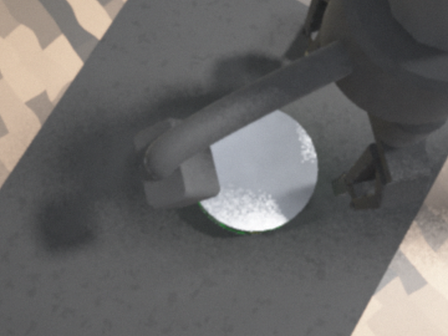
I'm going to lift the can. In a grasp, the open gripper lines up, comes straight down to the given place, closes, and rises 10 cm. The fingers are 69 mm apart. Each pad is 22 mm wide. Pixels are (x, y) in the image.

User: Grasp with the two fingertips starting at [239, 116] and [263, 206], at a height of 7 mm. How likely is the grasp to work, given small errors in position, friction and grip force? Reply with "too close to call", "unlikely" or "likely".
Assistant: unlikely
